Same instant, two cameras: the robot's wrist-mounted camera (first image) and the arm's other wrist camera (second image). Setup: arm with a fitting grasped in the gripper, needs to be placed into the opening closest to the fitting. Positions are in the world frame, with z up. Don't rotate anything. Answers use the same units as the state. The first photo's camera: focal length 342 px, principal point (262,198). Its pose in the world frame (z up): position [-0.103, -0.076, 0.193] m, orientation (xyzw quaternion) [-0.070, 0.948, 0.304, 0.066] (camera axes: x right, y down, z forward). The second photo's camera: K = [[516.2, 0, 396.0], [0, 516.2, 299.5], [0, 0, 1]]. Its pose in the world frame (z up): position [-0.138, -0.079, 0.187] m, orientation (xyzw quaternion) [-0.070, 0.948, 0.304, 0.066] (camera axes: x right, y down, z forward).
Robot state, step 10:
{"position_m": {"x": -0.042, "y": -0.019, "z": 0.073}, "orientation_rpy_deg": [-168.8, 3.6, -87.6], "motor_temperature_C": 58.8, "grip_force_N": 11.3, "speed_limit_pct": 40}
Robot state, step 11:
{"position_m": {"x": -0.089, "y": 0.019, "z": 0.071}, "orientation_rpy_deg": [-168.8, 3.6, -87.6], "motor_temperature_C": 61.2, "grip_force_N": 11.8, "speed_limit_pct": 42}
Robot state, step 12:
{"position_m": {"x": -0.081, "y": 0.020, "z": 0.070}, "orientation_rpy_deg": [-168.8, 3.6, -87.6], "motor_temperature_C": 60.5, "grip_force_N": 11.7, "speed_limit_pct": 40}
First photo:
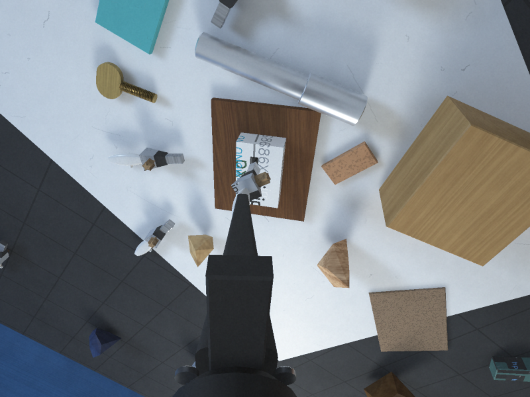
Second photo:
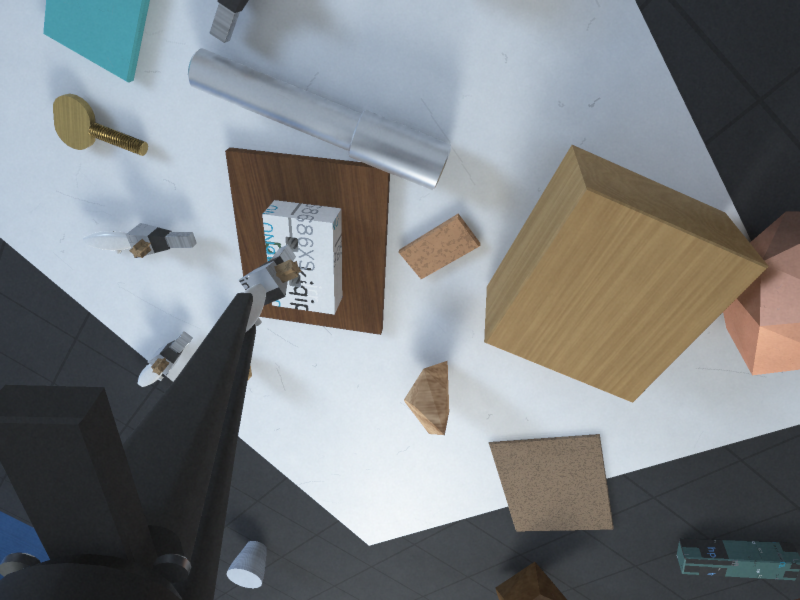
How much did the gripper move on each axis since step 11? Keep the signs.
{"x": 0.008, "y": 0.001, "z": -0.001}

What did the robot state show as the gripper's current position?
{"x": -0.081, "y": 0.020, "z": 0.070}

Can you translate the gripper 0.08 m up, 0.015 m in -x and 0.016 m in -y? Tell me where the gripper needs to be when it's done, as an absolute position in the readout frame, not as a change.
{"x": -0.096, "y": 0.004, "z": 0.150}
